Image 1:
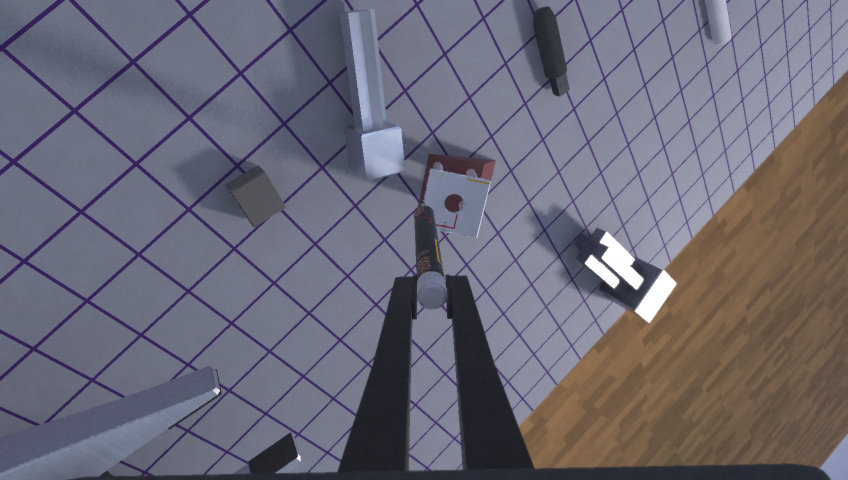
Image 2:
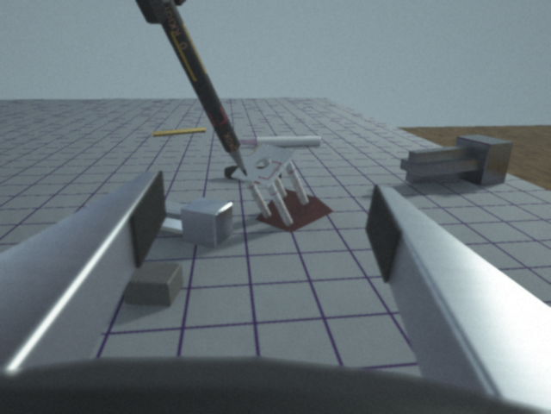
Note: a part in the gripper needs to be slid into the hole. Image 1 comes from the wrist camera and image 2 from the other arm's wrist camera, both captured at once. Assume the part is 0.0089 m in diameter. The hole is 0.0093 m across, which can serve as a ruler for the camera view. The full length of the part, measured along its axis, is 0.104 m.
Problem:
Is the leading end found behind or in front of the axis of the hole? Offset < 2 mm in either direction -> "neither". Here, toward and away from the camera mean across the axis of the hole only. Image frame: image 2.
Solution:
In front
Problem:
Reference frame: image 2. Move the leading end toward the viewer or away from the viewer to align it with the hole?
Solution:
Away
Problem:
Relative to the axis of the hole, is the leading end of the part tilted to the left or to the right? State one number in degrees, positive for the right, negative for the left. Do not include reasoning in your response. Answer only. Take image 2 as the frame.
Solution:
-2
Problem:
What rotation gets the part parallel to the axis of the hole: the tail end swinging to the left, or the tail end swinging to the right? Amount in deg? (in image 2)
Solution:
Left, 2°
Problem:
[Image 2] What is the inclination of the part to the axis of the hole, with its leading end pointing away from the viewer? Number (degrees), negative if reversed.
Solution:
0
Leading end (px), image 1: (422, 202)
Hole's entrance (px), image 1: (454, 203)
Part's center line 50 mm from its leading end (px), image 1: (426, 237)
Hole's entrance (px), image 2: (262, 162)
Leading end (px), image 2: (246, 175)
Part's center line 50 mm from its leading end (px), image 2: (208, 97)
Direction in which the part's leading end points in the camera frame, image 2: [0.31, 0.68, 0.67]
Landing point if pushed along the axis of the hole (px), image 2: (249, 181)
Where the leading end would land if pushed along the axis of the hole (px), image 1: (423, 200)
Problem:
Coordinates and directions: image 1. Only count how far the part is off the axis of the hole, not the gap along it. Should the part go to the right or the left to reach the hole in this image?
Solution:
The right
